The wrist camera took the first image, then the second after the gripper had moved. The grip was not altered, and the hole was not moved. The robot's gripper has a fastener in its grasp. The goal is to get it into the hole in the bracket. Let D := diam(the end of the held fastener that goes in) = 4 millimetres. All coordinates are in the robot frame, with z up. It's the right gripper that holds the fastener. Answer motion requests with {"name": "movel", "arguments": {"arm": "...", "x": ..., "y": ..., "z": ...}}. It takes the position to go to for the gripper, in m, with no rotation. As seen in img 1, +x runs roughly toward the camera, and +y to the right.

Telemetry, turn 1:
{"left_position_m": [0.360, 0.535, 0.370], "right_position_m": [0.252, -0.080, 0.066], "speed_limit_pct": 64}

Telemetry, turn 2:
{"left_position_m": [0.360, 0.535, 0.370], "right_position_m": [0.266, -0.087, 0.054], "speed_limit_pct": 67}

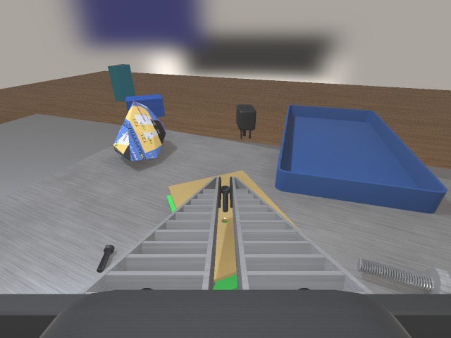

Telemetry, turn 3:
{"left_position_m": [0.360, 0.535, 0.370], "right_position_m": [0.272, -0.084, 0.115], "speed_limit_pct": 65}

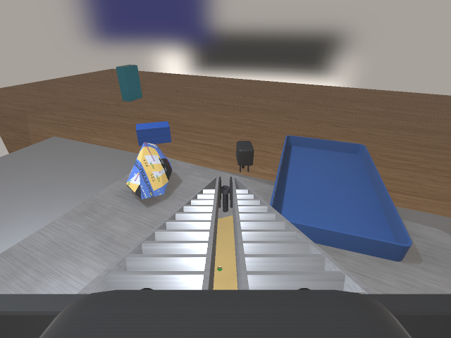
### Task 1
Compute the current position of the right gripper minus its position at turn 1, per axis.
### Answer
[0.020, -0.004, 0.049]
